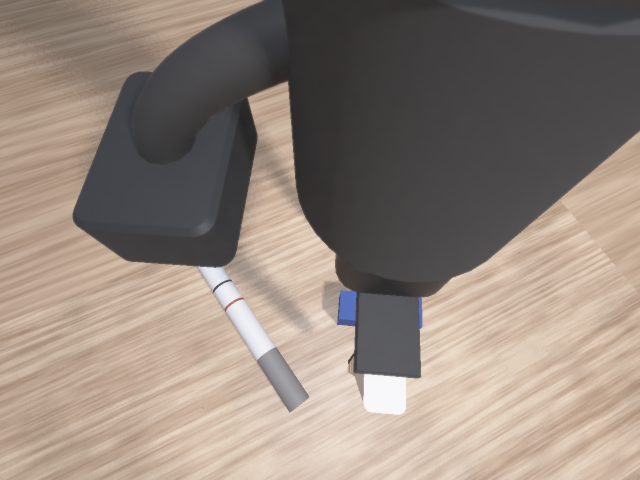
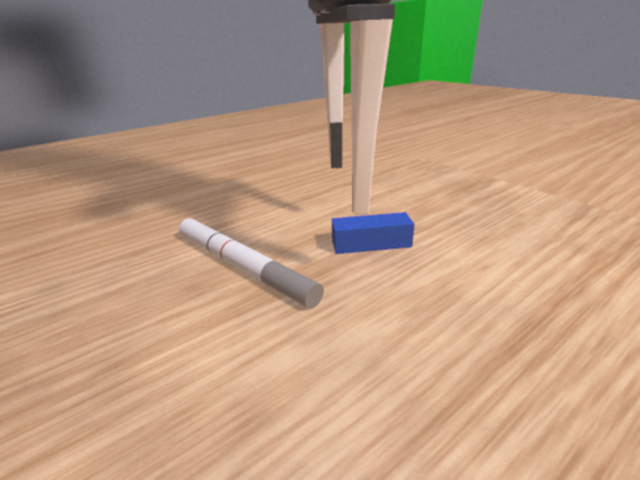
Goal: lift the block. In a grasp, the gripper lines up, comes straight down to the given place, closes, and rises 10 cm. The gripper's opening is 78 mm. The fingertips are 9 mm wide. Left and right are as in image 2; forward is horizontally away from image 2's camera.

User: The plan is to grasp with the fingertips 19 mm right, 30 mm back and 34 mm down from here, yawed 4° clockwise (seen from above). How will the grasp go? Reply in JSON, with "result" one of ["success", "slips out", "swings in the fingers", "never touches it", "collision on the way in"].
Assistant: {"result": "collision on the way in"}
